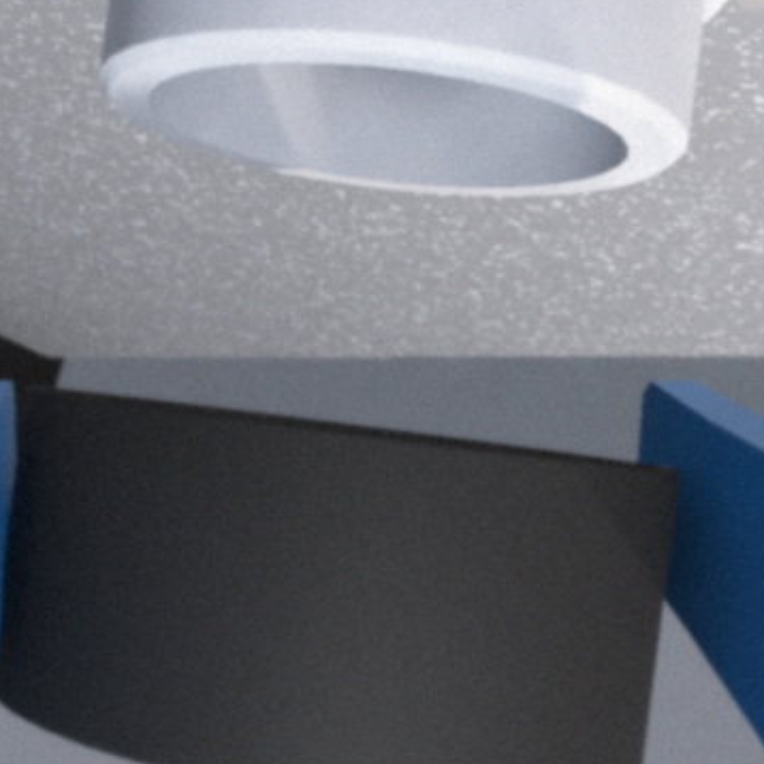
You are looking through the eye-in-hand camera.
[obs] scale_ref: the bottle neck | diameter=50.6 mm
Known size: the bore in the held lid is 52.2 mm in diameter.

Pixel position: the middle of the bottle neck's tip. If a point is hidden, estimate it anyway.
(383, 133)

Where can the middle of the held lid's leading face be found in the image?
(345, 425)

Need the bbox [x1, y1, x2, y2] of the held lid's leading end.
[27, 385, 680, 469]

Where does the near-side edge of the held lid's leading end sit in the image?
(345, 429)

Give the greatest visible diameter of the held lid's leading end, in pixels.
658 px

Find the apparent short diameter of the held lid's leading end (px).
7 px

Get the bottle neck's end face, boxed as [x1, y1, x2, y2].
[109, 48, 673, 195]

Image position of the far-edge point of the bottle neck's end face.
(375, 187)

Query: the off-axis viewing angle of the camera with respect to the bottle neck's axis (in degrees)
77°

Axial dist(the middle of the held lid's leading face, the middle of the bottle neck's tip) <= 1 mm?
No

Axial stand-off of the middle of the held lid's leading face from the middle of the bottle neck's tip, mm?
25.7 mm

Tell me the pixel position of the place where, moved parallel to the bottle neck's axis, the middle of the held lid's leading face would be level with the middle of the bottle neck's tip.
(385, 134)

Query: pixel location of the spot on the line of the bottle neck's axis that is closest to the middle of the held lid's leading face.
(343, 425)

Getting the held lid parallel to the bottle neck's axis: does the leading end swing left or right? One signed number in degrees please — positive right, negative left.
+1

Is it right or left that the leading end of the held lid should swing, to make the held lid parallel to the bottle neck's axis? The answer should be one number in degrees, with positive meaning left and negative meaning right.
-1

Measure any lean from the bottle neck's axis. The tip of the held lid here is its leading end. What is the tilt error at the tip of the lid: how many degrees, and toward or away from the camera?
3° toward the camera

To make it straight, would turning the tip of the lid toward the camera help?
No
